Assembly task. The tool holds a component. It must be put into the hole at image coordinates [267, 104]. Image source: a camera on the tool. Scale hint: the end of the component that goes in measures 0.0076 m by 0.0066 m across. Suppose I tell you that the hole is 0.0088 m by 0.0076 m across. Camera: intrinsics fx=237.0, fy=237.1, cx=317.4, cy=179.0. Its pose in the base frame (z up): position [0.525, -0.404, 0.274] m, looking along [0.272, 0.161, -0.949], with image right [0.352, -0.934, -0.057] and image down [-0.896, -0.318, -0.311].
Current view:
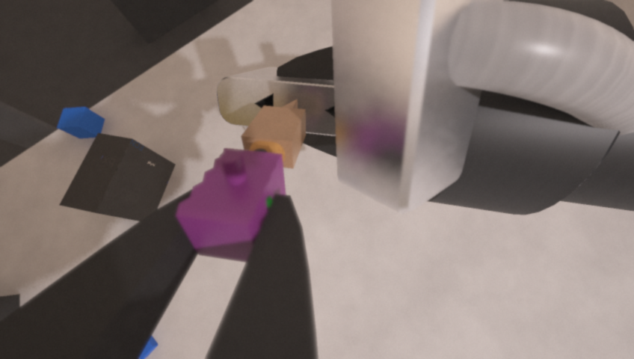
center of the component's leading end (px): [292, 107]
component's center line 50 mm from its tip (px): [247, 191]
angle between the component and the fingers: 2°
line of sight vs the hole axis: 22°
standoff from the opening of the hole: 3.8 mm
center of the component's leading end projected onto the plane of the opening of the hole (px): [294, 105]
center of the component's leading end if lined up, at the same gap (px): [264, 106]

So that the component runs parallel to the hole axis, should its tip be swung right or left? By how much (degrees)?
left, 2°

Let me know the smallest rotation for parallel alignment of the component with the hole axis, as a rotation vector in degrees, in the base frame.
[-2, 12, 1]

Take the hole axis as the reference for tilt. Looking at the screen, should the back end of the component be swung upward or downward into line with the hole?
upward

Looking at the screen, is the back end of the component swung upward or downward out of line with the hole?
downward

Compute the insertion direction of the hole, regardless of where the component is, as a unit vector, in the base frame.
[0.71, 0.18, -0.68]
